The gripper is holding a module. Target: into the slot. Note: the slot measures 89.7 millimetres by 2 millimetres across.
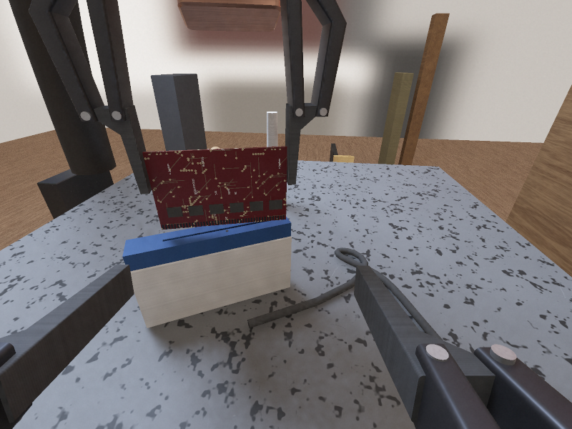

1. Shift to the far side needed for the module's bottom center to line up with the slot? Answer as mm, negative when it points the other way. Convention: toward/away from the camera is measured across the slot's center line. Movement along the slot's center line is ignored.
5.8

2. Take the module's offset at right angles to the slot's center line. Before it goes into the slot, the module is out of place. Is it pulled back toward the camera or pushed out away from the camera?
Pulled back

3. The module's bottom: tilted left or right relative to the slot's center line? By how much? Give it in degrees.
0°

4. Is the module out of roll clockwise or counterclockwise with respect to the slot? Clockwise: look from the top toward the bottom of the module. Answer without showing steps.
clockwise

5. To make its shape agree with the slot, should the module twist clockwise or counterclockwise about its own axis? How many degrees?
12° counterclockwise
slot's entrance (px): [226, 228]
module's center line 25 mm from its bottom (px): [222, 193]
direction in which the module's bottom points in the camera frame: [-0.01, 0.88, 0.48]
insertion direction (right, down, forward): [-0.01, 0.88, 0.48]
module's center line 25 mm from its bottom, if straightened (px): [222, 193]
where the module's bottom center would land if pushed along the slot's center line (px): [227, 232]
